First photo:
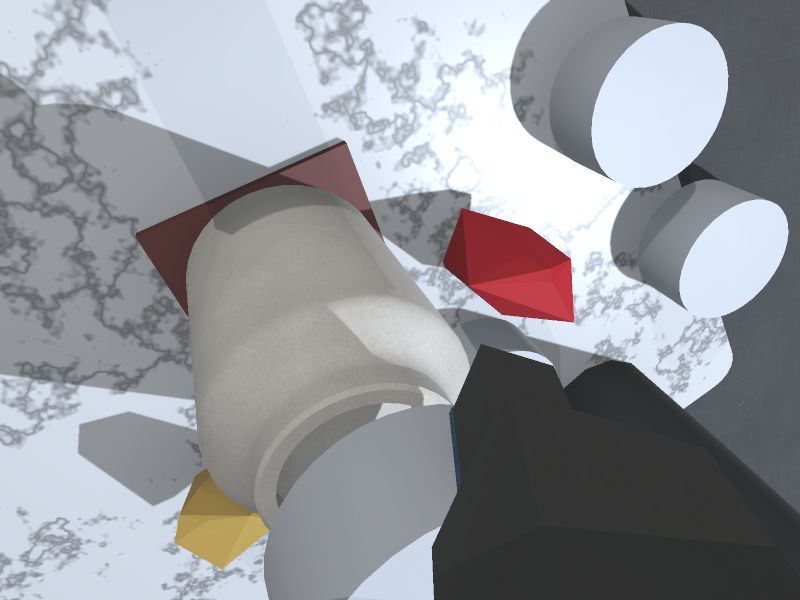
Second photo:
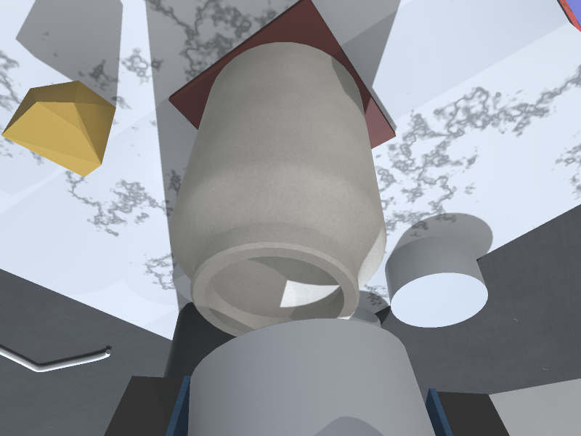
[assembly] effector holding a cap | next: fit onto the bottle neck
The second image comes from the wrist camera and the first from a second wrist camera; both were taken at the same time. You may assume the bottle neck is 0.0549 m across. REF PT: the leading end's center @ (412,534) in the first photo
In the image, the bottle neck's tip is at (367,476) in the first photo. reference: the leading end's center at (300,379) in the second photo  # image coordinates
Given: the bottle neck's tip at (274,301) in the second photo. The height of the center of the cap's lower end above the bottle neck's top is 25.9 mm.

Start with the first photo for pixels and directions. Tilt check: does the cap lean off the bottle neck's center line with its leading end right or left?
left

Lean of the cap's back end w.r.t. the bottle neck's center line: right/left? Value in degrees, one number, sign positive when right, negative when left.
4.2
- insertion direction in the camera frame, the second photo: [0.03, -0.70, 0.72]

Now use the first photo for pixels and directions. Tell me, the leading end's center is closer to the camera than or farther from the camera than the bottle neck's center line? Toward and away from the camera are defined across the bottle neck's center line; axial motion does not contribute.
closer
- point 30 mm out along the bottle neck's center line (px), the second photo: (269,393)
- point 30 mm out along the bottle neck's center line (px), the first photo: (408,580)
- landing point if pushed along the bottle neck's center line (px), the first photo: (375,450)
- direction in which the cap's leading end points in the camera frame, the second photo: [-0.12, -0.69, 0.72]

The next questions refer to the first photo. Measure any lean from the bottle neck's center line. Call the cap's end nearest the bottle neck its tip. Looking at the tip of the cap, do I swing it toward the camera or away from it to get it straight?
Toward

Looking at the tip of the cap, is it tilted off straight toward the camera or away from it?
Away
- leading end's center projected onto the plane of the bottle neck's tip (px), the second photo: (300,301)
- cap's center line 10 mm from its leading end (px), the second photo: (305,415)
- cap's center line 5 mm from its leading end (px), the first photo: (421,551)
